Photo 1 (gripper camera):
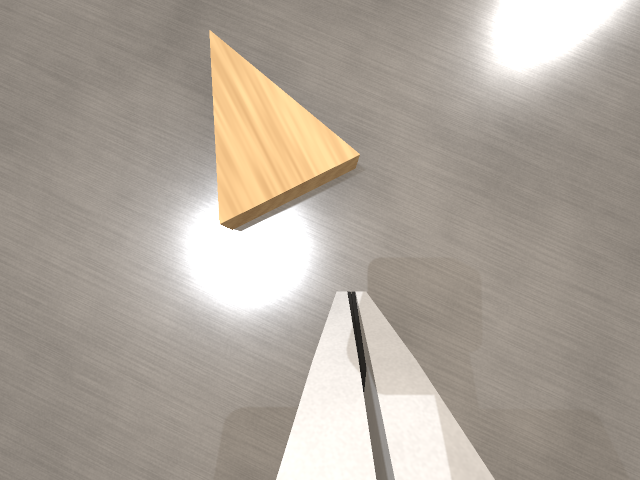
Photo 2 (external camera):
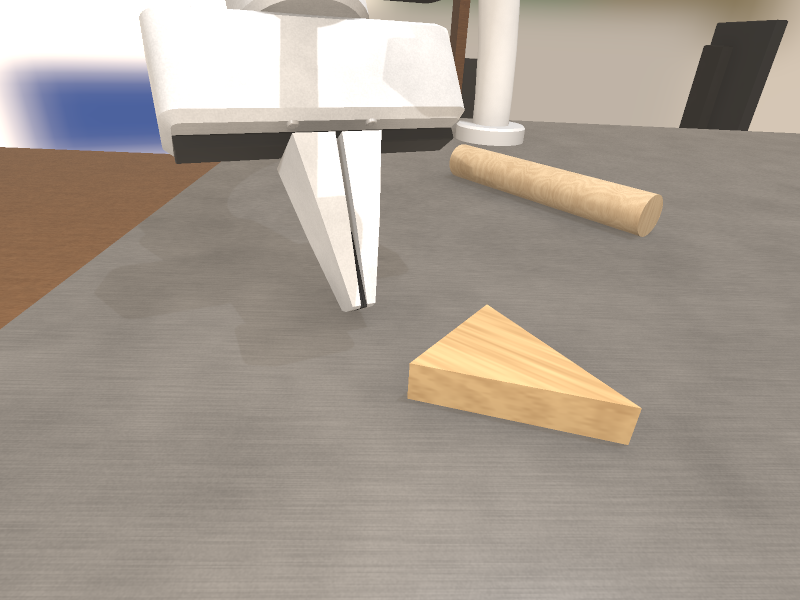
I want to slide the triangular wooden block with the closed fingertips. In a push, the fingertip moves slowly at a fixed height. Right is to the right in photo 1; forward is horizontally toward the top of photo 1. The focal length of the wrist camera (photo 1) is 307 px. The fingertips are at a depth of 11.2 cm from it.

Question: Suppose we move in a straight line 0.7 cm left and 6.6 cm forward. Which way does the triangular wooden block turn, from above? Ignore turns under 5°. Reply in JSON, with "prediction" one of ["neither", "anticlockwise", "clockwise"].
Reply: {"prediction": "anticlockwise"}

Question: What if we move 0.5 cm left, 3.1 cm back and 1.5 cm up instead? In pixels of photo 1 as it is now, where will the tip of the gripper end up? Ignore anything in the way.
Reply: [338, 415]

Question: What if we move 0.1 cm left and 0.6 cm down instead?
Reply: [346, 305]

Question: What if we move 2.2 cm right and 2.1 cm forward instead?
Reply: [409, 250]

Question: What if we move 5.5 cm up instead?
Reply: [376, 343]

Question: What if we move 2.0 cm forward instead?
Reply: [349, 253]
